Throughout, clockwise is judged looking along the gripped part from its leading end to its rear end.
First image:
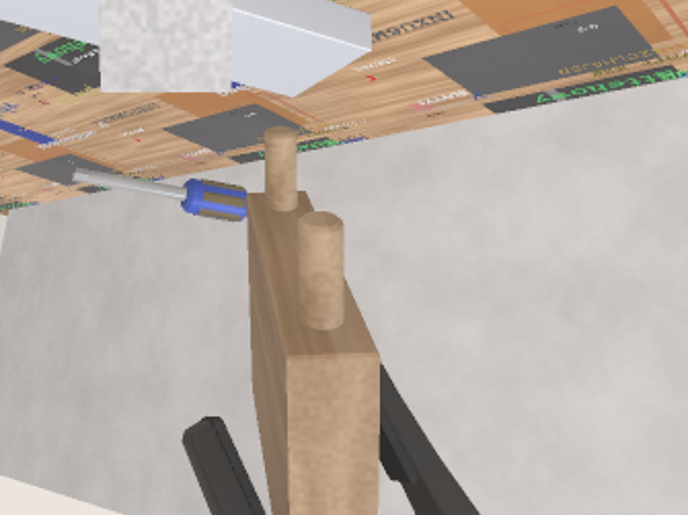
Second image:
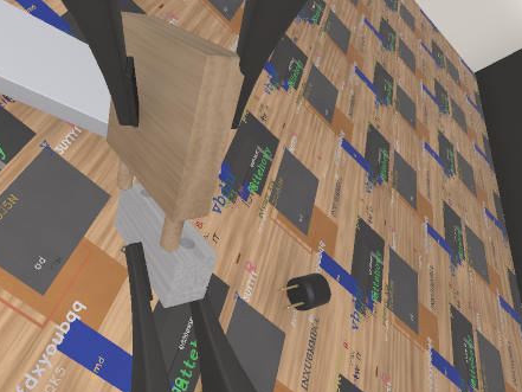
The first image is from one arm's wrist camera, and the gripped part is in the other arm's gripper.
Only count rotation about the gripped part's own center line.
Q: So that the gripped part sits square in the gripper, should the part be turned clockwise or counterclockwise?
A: Counterclockwise
